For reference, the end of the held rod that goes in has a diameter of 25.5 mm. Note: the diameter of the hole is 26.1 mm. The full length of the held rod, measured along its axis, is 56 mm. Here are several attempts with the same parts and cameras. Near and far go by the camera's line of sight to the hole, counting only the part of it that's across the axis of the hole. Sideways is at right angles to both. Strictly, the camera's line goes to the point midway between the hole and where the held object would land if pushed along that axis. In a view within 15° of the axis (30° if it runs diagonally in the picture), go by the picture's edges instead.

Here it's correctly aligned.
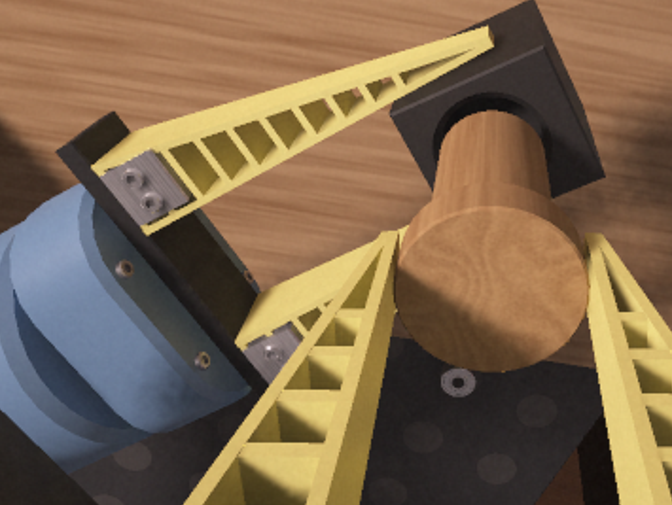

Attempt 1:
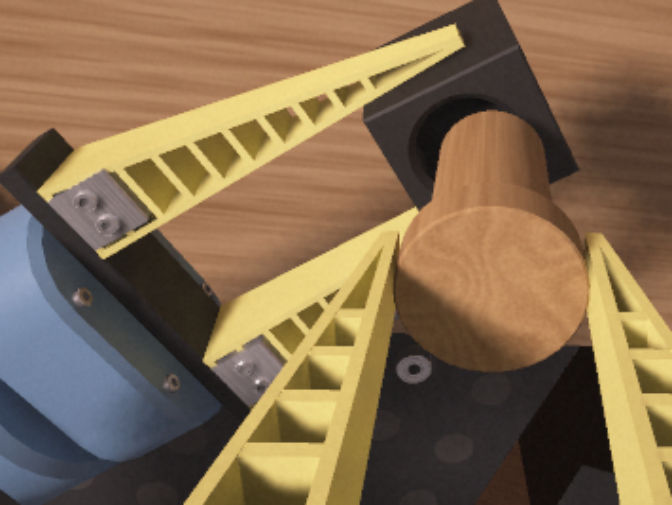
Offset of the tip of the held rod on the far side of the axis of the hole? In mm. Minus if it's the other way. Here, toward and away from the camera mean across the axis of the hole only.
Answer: 1.2
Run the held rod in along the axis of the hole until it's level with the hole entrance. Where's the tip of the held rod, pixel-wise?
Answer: [490, 148]

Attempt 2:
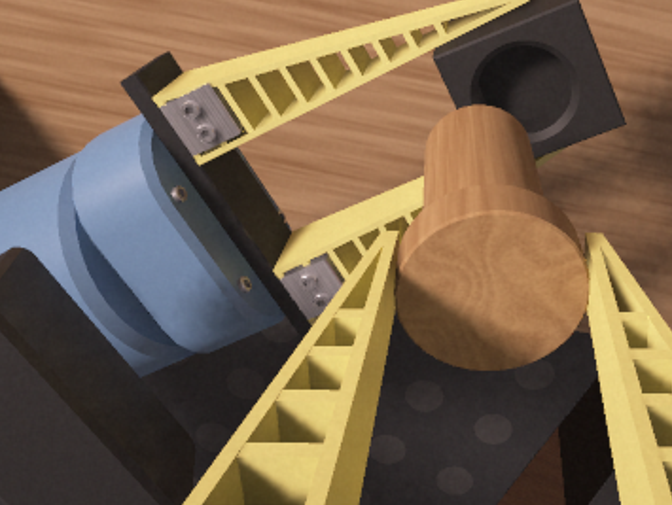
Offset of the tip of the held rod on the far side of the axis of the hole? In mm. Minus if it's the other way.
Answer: 4.8
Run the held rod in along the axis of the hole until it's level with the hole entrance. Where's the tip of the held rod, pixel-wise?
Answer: [479, 110]

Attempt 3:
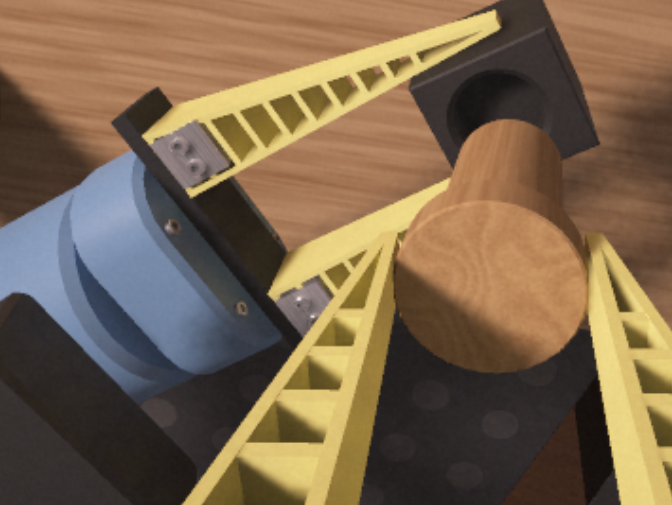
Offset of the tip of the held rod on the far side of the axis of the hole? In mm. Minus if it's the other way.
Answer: -0.1
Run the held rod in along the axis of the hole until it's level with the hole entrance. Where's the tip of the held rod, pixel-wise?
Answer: [508, 118]

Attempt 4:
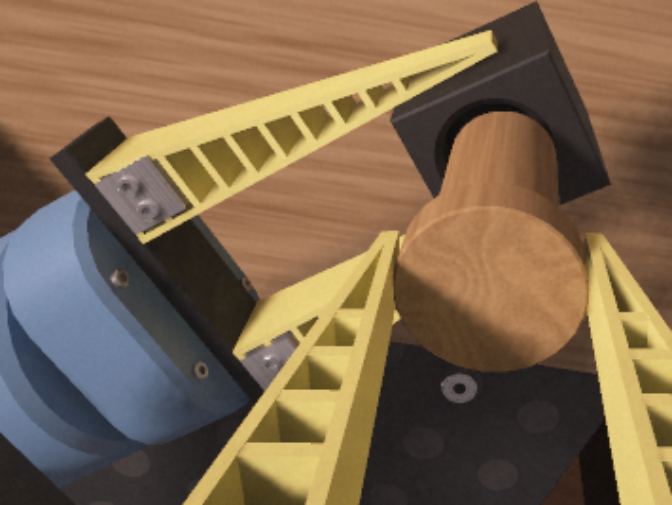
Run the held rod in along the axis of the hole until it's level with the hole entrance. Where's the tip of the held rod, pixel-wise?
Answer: [504, 155]

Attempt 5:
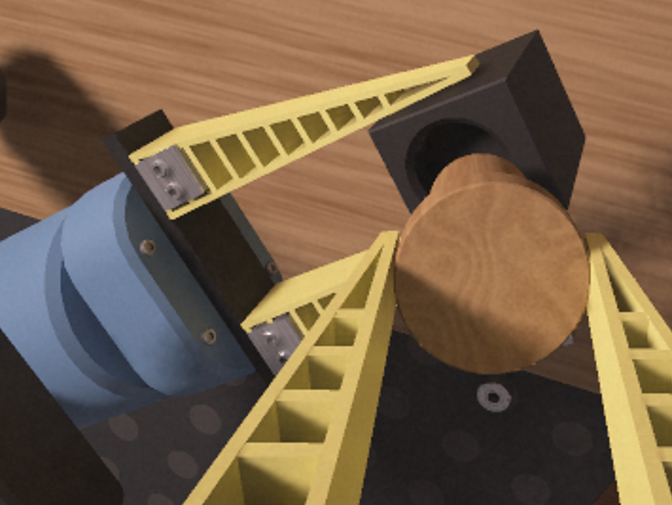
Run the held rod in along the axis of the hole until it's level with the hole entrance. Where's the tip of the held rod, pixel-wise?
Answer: [490, 182]

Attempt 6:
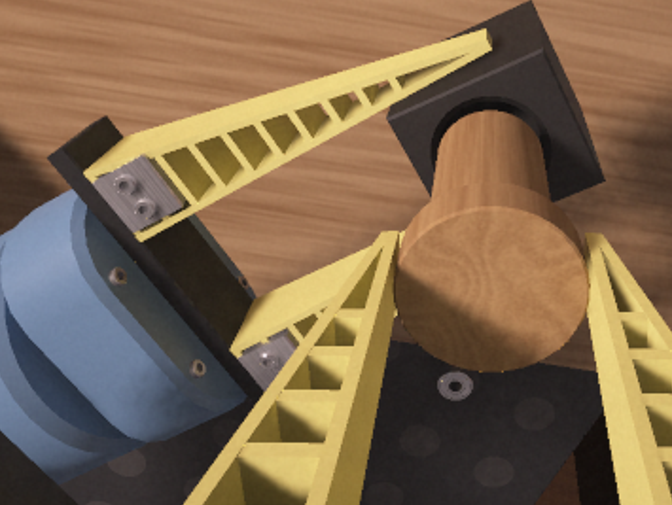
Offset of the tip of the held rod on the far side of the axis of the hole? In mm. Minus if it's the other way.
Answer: -0.2
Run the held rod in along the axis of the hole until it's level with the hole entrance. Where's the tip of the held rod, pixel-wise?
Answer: [490, 152]

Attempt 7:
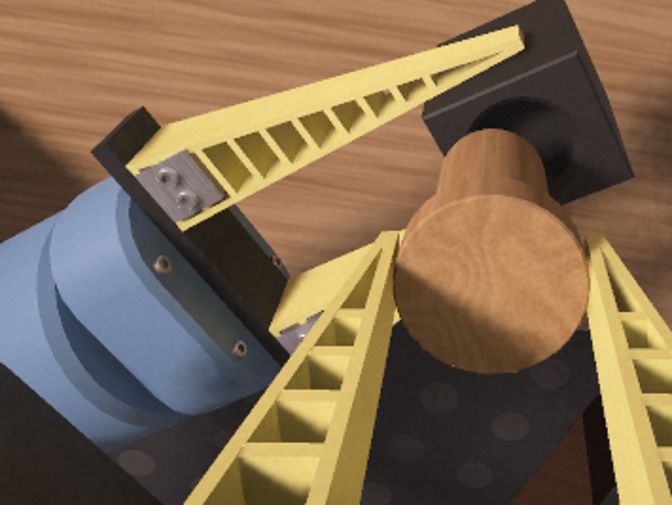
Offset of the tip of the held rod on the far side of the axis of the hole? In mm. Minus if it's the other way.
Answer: 3.0
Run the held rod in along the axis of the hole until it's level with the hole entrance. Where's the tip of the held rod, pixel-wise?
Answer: [492, 161]
